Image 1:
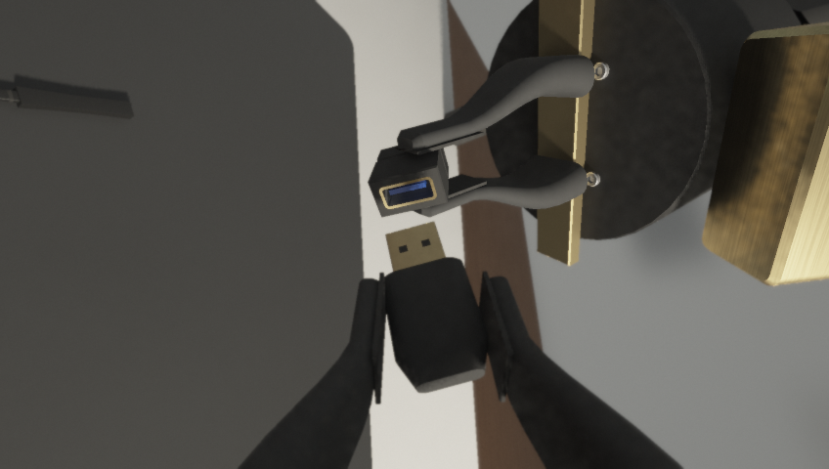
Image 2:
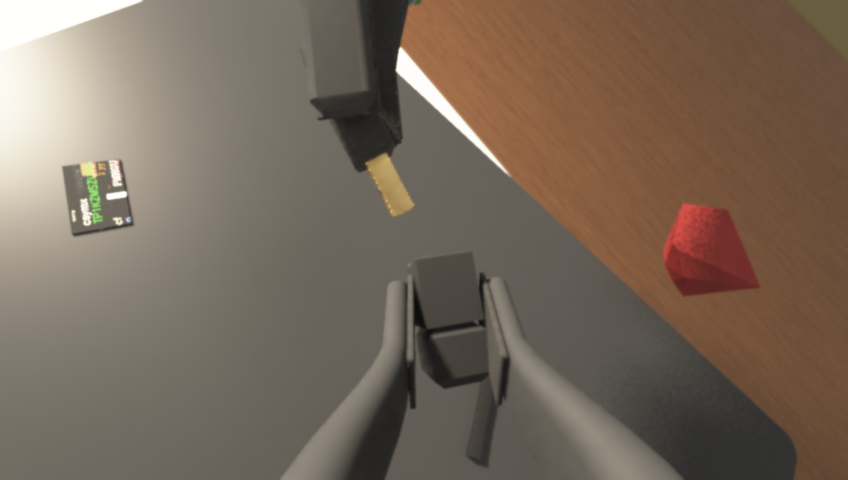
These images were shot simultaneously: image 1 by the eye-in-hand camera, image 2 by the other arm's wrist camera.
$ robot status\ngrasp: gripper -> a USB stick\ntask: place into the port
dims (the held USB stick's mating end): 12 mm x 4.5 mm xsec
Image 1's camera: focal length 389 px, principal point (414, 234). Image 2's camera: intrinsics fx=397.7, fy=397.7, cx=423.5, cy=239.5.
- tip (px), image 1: (411, 232)
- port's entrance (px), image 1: (407, 193)
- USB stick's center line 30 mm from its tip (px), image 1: (442, 351)
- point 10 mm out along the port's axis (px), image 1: (403, 213)
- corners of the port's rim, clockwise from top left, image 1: (381, 190), (429, 179), (434, 196), (388, 206)
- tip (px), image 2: (402, 212)
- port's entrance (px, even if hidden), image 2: (434, 259)
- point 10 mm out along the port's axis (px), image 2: (427, 212)
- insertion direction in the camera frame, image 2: [0.16, 0.98, -0.14]
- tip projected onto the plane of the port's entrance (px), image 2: (410, 262)
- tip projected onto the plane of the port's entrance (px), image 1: (414, 210)
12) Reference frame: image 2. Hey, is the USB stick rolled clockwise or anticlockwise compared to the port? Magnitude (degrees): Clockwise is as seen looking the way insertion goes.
clockwise, 6.4 degrees
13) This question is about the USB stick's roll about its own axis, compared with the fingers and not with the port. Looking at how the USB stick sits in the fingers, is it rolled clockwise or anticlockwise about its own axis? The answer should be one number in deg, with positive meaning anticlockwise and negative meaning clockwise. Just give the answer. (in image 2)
9.8
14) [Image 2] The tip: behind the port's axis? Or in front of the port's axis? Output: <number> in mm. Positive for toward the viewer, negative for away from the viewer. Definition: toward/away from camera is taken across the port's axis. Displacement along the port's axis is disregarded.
1.1
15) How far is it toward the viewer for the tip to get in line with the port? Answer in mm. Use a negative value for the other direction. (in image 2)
-1.1
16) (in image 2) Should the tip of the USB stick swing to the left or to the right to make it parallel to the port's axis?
left
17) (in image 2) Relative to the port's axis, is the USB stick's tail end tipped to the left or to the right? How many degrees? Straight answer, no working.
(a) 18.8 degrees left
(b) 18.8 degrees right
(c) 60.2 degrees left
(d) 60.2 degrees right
a
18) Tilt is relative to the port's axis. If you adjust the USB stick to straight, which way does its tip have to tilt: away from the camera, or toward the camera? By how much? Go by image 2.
Toward the camera, 15.0 degrees
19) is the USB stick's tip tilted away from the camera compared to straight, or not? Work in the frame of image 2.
yes
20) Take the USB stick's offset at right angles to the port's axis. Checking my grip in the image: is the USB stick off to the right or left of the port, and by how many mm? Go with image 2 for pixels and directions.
Left, 5.0 mm
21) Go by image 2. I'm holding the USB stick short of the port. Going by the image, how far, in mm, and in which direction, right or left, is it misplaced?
5.0 mm, left
